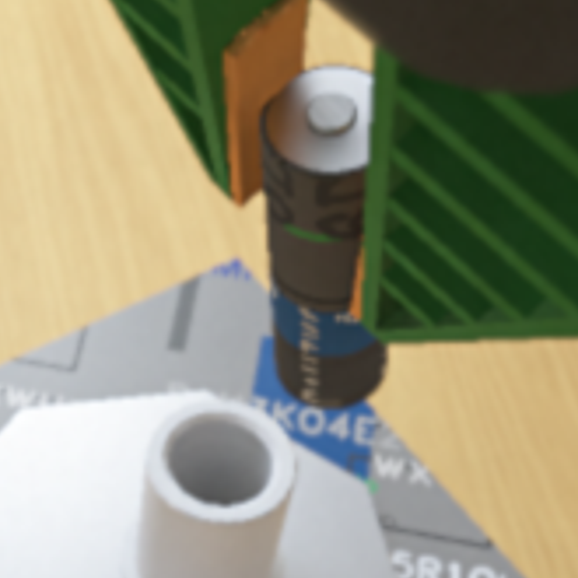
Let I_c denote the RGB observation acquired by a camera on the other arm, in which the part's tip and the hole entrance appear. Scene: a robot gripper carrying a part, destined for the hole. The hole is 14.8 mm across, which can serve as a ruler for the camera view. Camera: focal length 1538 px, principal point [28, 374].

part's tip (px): [330, 362]
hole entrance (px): [221, 459]
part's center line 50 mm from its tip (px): [331, 118]
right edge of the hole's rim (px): [273, 470]
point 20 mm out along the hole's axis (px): [237, 371]
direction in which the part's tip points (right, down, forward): [0.17, 0.48, 0.86]
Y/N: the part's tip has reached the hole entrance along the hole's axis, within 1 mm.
no
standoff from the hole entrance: 22.7 mm
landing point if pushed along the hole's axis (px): [304, 462]
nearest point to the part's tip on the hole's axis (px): [240, 358]
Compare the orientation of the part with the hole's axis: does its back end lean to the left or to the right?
left
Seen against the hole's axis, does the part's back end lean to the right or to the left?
left
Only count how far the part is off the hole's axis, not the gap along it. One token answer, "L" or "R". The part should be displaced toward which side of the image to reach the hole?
L
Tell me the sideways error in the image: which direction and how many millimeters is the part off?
Right, 11.3 mm
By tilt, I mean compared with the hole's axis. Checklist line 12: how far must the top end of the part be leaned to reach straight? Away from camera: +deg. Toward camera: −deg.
11°
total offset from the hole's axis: 11.6 mm
